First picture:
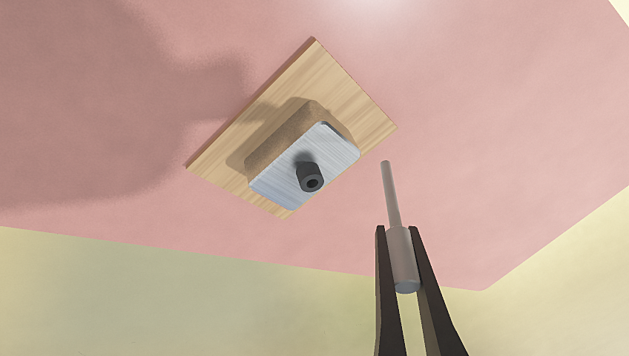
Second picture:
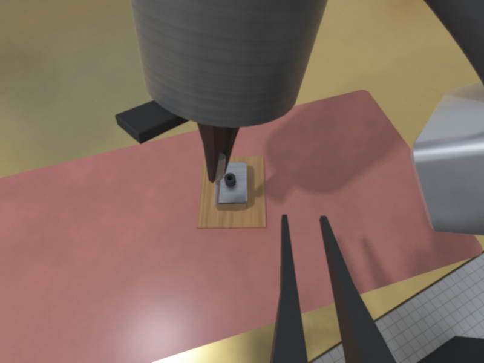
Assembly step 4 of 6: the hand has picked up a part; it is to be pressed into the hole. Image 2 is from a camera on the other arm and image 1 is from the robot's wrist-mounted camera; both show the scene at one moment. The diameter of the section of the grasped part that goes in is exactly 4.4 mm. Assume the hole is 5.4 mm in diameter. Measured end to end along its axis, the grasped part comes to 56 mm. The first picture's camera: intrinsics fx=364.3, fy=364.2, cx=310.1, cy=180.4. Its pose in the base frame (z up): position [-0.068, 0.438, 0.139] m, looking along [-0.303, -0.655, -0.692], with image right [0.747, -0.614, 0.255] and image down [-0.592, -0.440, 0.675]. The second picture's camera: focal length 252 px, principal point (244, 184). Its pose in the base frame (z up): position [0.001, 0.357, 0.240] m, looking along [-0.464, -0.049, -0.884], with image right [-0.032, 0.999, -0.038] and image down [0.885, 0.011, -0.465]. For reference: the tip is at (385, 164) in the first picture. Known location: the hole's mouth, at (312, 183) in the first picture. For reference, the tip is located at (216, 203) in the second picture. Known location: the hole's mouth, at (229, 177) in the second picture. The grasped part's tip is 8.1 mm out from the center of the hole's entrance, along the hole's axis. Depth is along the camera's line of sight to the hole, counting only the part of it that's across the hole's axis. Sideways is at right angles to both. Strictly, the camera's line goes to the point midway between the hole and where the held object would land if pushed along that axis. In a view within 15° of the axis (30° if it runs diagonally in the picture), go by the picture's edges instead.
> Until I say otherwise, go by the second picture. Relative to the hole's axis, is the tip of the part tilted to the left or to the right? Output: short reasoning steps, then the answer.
Tip at (216, 203)
50 mm back along its center line: (219, 162)
If it were straight, that would be at (206, 174)
The difference has a component of 15.4 px to the right
At about 1.41 px/mm, that's 15.4 / 1.41 = 10.9 mm
Its tail end leans asin(10.9 / 50) = 13° that way, so its tip points to the left
=> left
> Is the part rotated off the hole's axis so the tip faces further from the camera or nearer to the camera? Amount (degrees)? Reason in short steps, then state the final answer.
If it were straight, the part would be seen about 25° from end-on
It's seen about 36° from end-on
Its tail end leans 36 - 25 = 11° further from the camera, so its tip points nearer to the camera
=> nearer, 11°
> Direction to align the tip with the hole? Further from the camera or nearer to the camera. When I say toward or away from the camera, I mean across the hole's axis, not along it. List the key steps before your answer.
The second picture: tip at (216, 203), hole at (229, 177)
The first picture: tip at (385, 164), hole at (312, 183)
Let g be the gap along the axis, d the offset away from the second picture's camera, and s the offset to the right in the second picture
s ≈ -17.8 mm
In the second picture it looks -19.8 mm out along the axis: 0.5 g + 0.87 d + 0.06 s = -19.8
In the first picture it looks 3.2 mm out along the axis: 0.73 g + 0.45 d - 0.51 s = 3.2
Solving: g = 8.1 mm, d = -26.2 mm
=> further
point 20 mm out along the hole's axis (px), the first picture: (325, 217)
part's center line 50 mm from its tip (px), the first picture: (403, 270)
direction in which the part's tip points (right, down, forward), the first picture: [0.03, -0.72, 0.70]
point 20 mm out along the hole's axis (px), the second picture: (227, 166)
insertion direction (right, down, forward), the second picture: [0.04, 0.47, 0.88]
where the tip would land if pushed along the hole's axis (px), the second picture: (217, 206)
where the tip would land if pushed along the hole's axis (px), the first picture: (377, 152)
